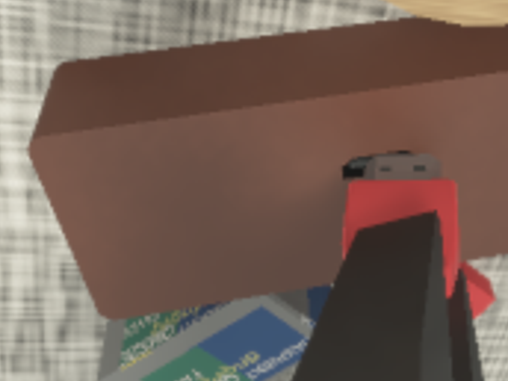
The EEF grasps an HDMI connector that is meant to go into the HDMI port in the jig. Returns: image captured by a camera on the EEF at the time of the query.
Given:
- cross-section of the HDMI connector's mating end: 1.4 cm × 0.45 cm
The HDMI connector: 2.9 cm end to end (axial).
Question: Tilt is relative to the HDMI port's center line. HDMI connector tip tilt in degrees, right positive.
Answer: 9

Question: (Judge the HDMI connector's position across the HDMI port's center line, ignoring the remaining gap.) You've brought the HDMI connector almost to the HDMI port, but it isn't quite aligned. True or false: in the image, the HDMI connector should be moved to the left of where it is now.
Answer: True
